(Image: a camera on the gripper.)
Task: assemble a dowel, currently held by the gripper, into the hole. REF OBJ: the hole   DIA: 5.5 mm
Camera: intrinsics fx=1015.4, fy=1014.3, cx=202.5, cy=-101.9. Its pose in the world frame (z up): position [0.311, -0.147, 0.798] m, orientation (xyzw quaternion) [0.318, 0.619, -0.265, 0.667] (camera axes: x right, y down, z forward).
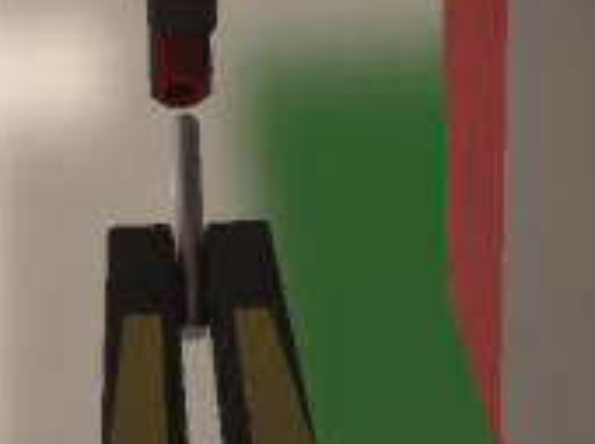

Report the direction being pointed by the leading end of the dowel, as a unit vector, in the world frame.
[0.00, -1.00, 0.00]

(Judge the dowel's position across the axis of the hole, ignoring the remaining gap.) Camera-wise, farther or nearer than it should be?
Nearer

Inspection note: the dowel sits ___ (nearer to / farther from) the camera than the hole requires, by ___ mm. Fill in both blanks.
Nearer to, 1.7 mm

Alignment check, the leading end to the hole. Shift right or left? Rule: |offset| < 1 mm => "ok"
ok

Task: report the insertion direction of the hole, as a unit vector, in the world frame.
[0.00, -1.00, 0.02]

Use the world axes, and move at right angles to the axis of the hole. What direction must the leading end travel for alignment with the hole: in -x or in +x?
+x

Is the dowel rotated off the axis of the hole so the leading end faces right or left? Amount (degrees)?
1° right
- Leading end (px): (185,116)
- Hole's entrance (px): (181,93)
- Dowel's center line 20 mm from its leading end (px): (189,232)
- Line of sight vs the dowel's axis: 53°
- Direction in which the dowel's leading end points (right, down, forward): [-0.04, -0.66, 0.75]
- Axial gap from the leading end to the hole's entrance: 5.8 mm
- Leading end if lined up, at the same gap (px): (183,123)
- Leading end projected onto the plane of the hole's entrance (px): (183,86)
